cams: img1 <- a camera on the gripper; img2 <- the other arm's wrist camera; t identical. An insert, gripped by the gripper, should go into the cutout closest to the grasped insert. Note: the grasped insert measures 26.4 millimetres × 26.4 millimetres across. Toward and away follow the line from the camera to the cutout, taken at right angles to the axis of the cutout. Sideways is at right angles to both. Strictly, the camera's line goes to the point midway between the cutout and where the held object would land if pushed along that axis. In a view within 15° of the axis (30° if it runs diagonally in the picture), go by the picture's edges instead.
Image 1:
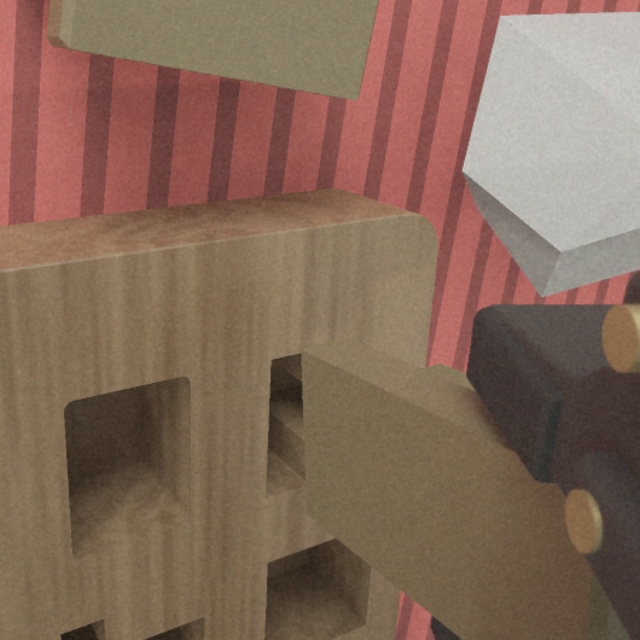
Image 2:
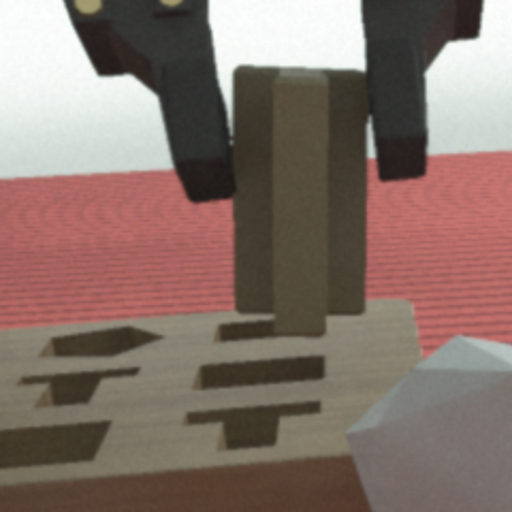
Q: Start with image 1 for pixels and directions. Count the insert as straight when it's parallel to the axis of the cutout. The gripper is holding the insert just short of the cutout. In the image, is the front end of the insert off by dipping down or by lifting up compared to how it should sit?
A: down
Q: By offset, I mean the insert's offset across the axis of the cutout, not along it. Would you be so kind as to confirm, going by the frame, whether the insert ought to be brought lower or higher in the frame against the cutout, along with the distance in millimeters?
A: Lower, 4.3 mm
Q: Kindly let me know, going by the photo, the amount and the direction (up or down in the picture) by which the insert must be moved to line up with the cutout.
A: Down, 4.3 mm
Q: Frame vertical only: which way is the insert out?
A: Toward the top
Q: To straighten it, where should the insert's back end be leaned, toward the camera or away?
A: It should be leaned away from the camera.
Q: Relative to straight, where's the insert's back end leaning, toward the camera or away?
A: It's leaning toward the camera.
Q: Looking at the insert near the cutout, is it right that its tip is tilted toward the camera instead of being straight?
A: No
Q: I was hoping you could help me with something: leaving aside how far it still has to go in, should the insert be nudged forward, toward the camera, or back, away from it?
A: back
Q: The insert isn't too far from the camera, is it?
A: No, it isn't.
